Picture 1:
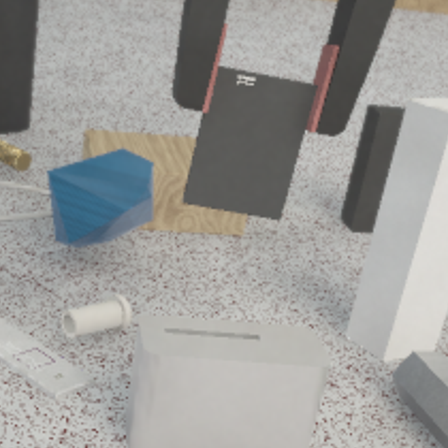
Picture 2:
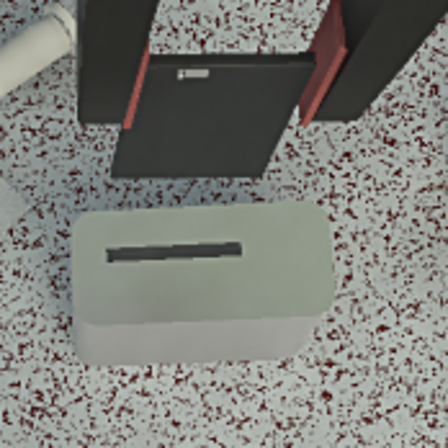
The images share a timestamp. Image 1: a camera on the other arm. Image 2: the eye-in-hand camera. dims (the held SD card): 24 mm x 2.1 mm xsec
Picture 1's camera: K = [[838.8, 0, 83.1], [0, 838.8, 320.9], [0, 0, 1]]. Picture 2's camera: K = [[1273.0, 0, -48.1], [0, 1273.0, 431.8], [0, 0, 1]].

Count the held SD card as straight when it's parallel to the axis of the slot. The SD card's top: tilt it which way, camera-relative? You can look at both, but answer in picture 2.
Toward the camera.
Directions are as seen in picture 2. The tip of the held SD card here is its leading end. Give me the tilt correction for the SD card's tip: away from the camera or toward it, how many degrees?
Away from the camera, 7°
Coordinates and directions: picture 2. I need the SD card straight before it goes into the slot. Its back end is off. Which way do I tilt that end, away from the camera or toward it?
Toward the camera.
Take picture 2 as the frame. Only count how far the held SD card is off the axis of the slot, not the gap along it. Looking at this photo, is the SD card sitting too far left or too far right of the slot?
It's sitting too far left.
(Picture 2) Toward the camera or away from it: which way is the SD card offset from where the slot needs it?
Away
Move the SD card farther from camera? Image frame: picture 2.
No
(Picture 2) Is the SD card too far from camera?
Yes
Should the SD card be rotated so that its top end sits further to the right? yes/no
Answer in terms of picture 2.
no
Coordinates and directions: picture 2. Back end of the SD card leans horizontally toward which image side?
Right
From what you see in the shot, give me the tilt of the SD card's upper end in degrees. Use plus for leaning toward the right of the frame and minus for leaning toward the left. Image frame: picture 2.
4°
